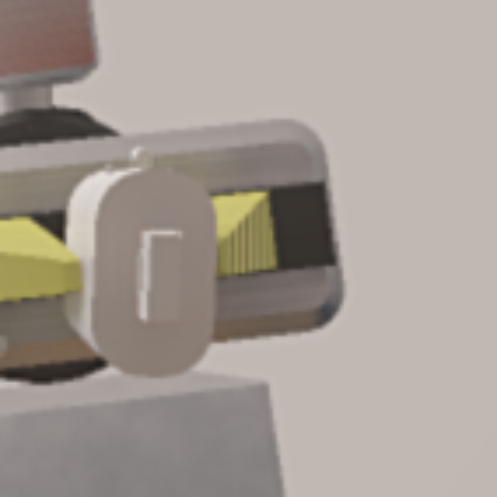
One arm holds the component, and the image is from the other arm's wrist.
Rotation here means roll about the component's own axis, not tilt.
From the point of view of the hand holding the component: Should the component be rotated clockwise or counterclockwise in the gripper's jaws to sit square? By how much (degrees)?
9 degrees clockwise
